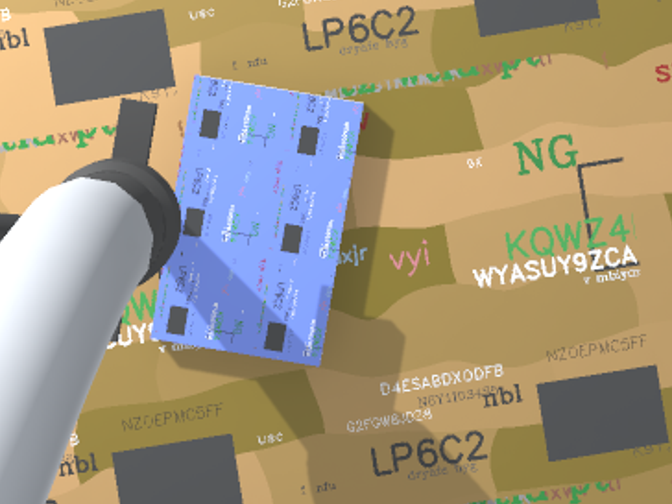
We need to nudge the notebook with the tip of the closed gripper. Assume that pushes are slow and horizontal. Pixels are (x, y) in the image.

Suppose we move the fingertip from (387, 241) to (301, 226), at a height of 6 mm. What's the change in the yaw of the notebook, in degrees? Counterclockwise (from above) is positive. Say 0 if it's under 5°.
0
